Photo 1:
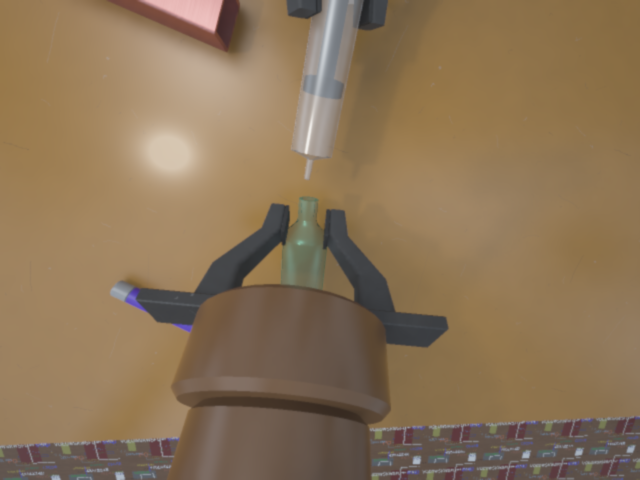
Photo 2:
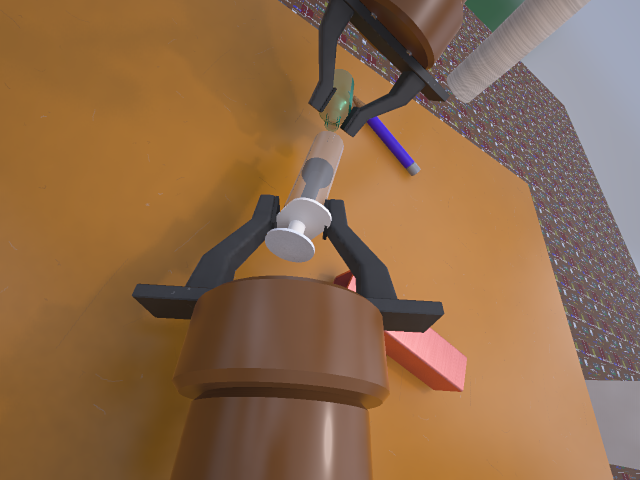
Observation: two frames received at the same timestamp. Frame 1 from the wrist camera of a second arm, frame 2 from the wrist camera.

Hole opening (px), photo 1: (308, 198)
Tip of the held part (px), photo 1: (306, 179)
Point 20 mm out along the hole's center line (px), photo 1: (311, 162)
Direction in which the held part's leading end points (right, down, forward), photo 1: [-0.19, 0.93, 0.32]
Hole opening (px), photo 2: (331, 125)
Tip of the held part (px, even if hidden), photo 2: (332, 134)
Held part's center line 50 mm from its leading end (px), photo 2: (315, 178)
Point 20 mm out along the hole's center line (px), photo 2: (328, 140)
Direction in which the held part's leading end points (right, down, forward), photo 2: [0.23, -0.76, 0.60]
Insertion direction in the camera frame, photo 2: [0.13, -0.79, 0.60]
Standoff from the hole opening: 10.9 mm
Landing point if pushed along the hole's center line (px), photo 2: (333, 126)
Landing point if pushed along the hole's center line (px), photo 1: (305, 198)
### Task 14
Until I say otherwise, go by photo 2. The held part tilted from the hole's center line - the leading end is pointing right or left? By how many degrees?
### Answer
Right, 6°
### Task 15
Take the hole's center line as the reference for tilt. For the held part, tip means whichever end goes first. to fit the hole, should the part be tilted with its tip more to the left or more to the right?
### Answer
left
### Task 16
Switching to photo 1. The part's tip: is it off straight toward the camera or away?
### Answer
Toward, by 3°.
